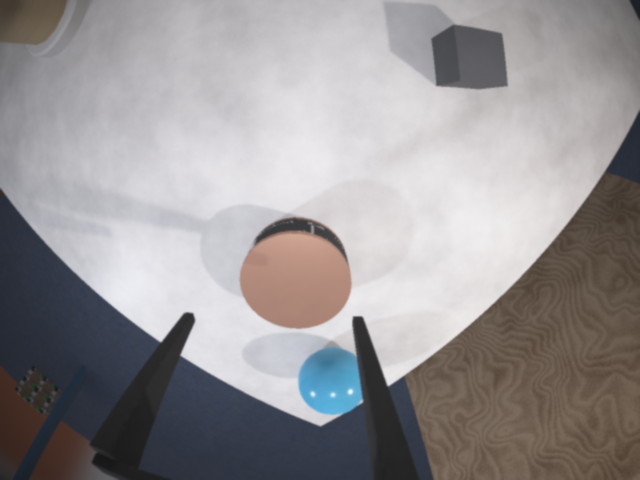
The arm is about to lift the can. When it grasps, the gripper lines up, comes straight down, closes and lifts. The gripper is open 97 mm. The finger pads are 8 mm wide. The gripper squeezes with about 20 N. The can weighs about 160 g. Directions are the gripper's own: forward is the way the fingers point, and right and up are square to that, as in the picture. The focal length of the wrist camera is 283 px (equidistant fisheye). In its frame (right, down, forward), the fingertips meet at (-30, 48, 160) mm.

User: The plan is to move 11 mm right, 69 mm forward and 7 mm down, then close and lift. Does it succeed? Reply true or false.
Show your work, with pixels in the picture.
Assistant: Open fingertips: (237, 272) and (355, 272)
Their height above the table: 16 mm
Way in: clear.
The fingers overlap it by 19 mm from their tips.
Width at the pads: 84 mm
Once gripped, the pads press on it head-on.
Weight: about 160 g
Center of mass: (296, 274), 0 mm horizontally from the middle of where it's gripped
The pads can hold that.
Answer: true

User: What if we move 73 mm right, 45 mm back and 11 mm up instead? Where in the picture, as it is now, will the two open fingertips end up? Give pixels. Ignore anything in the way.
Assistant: (310, 365) and (502, 346)

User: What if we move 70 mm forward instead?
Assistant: (224, 264) and (342, 264)
